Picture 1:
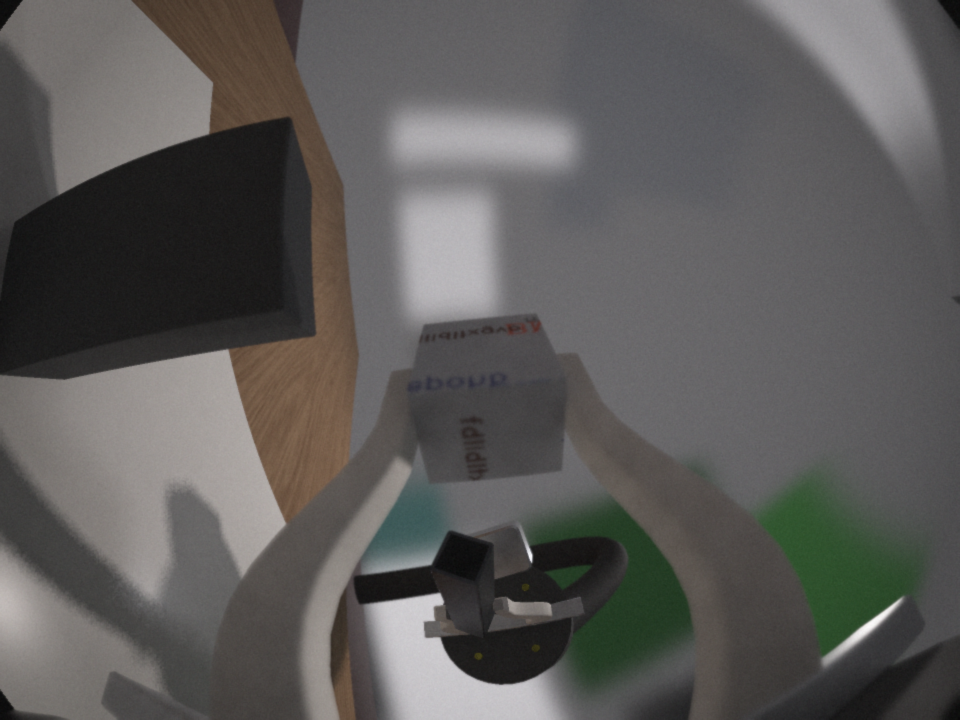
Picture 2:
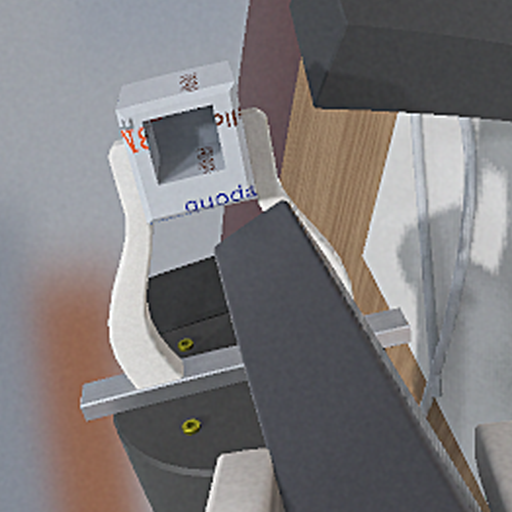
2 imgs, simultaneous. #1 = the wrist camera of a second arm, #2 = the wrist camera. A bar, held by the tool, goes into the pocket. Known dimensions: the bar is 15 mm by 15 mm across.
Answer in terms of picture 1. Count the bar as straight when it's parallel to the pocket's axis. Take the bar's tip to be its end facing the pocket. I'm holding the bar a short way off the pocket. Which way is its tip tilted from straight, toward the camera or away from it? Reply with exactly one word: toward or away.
toward

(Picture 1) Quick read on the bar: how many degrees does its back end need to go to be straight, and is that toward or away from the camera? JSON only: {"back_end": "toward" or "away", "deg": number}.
{"back_end": "toward", "deg": 6}

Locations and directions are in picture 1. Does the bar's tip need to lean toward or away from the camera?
It needs to lean away from the camera.

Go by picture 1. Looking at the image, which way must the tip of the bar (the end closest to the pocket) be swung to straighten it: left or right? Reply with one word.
left

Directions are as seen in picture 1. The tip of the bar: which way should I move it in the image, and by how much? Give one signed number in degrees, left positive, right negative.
2°

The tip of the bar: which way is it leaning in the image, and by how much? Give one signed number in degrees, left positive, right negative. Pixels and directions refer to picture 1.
-2°

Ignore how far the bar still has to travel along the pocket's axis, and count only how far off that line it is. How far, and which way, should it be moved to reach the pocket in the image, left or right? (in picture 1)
13.1 mm right

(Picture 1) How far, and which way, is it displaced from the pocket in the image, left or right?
13.1 mm left

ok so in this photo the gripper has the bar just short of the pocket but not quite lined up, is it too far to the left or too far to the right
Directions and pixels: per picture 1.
too far to the left

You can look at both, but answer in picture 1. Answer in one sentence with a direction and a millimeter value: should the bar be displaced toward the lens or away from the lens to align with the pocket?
It should be displaced 7.6 mm away from the lens.

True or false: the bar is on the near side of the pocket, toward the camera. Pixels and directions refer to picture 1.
True

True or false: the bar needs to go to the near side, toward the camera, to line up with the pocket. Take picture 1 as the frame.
False
